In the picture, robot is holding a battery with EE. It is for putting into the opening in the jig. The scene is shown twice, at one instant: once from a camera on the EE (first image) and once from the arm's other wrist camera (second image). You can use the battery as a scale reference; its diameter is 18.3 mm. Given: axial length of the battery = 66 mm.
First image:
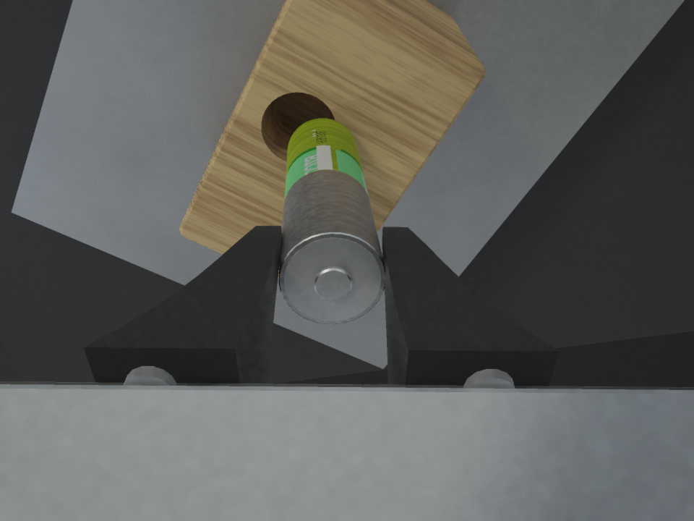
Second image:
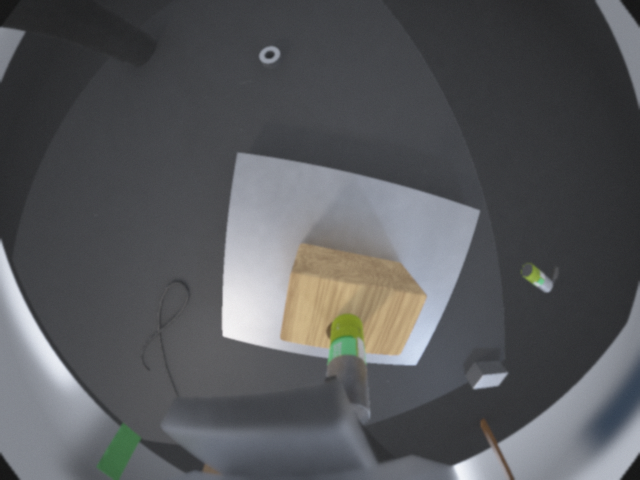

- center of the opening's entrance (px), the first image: (298, 129)
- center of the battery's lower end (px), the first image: (322, 152)
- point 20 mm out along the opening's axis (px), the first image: (293, 161)
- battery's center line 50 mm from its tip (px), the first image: (329, 240)
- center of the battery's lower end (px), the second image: (347, 325)
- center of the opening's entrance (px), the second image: (341, 331)
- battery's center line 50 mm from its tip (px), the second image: (346, 389)
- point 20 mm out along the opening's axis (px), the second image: (344, 353)
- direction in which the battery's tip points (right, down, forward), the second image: [0.10, -0.24, 0.97]
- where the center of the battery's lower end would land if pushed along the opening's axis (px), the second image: (346, 322)
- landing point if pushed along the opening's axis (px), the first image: (323, 146)

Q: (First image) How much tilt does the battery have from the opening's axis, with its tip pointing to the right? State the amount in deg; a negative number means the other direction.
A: -3

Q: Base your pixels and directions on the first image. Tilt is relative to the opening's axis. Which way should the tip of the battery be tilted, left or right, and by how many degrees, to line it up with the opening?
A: Right, 3 degrees

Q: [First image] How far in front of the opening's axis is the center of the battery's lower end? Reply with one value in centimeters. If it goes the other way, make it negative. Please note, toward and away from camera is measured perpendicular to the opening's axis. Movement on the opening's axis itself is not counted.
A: -0.4

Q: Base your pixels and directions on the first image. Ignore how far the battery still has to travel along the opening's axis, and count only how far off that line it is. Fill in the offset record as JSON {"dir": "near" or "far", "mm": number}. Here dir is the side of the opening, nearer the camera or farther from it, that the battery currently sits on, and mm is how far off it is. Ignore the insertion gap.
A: {"dir": "far", "mm": 4}

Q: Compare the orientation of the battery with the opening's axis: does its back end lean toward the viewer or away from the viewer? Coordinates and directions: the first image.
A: toward

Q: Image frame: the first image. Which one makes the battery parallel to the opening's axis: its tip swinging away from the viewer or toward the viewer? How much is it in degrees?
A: toward, 5°

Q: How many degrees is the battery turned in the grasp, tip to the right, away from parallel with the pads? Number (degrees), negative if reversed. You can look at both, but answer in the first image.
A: -4

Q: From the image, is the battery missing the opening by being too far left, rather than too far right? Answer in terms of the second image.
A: No

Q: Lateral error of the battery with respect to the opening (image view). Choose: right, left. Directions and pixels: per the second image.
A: Right
